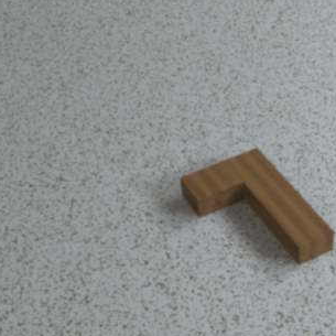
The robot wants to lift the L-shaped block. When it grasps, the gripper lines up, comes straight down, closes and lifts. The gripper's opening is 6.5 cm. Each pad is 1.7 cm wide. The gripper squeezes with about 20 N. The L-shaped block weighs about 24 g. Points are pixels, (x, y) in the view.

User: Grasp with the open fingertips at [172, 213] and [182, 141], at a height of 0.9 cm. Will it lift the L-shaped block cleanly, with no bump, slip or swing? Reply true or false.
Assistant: false
